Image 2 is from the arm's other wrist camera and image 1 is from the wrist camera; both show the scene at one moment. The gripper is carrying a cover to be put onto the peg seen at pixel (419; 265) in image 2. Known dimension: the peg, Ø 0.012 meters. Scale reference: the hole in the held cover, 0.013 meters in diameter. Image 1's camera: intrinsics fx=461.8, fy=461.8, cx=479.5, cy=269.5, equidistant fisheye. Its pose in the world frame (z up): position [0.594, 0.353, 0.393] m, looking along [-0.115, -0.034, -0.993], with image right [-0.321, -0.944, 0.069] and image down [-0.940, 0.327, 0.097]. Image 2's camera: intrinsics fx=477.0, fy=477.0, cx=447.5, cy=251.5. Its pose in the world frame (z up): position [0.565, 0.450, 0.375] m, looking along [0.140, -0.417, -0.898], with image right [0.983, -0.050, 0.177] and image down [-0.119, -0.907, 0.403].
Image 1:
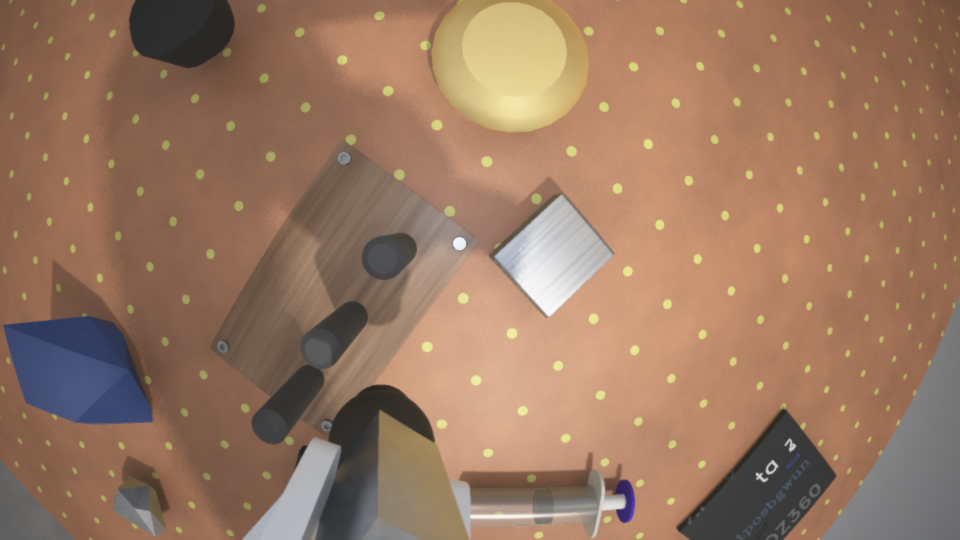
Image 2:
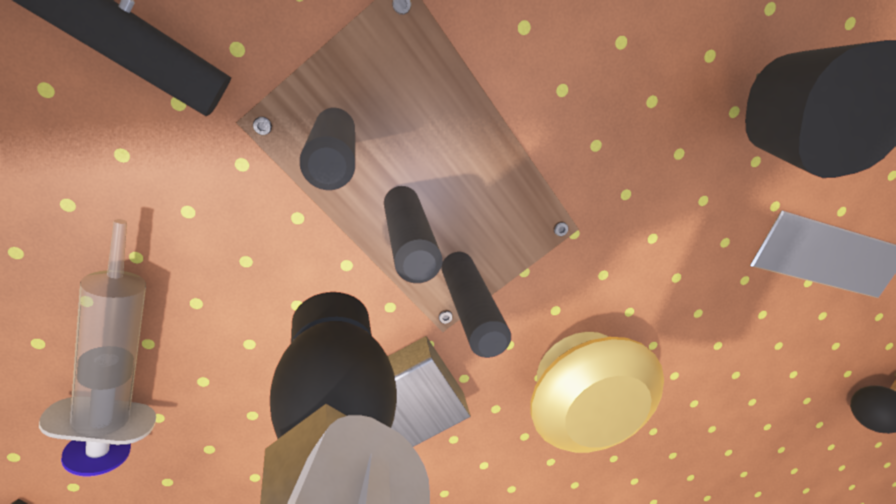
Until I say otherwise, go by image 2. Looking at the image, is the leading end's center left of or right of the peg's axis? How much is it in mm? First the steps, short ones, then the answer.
Leading end at (331, 321), peg at (419, 265)
Gap along the axis ≈ 2.3 mm
Pushed straight on, it lands at (331, 316)
Its miss has a component of 92.0 px left
Scale that way ≈ 4.13 px/mm
Offset = 92.0 / 4.13 = 22.3 mm
Final answer: left, 22.3 mm

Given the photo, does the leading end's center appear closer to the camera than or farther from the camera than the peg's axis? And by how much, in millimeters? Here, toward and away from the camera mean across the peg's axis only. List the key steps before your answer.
Image 2: leading end at (331, 321), peg at (419, 265)
Image 1: leading end at (381, 415), peg at (318, 350)
Let g be the gap along the axis, d the offset away from image 2's camera, and s the offset to the right in image 2
s ≈ -22.3 mm
In image 2 it looks 7.0 mm out along the axis: 0.45 g + 0.87 d + 0.19 s = 7.0
In image 1 it looks 0.4 mm out along the axis: 0.38 g - 0.83 d - 0.41 s = 0.4
Solving: g = 2.4 mm, d = 11.7 mm
Final answer: farther, 11.7 mm

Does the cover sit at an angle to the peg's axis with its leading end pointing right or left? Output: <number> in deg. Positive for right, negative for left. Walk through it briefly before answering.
Leading end at (331, 321)
20 mm back along its center line: (334, 383)
If it were straight, that would be at (327, 373)
The difference has a component of 5.7 px right
At about 4.99 px/mm, that's 5.7 / 4.99 = 1.1 mm
Its tail end leans asin(1.1 / 20) = 3° that way, so its leading end points left
Final answer: -3

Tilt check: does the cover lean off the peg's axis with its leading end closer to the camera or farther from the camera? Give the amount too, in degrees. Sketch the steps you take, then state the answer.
Leading end at (331, 321)
20 mm back along its center line: (334, 383)
If it were straight, that would be at (327, 373)
The difference has a component of 12.3 px farther from the camera
At about 3.92 px/mm, that's 12.3 / 3.92 = 3.1 mm
Its tail end leans asin(3.1 / 20) = 9° that way, so its leading end points closer to the camera
Final answer: closer, 9 degrees
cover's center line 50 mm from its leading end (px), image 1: (382, 497)
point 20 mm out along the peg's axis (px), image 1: (296, 372)
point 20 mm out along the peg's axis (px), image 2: (431, 307)
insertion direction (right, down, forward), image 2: [-0.18, -0.40, 0.90]
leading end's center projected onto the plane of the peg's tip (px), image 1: (382, 411)

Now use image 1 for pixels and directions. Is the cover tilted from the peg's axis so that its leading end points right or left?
left

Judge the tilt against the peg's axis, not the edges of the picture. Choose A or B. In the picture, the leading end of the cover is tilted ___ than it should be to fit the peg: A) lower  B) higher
A

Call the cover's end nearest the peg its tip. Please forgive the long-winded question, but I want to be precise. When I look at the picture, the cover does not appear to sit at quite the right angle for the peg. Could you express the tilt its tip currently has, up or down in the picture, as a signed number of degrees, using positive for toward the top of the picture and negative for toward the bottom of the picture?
-6°
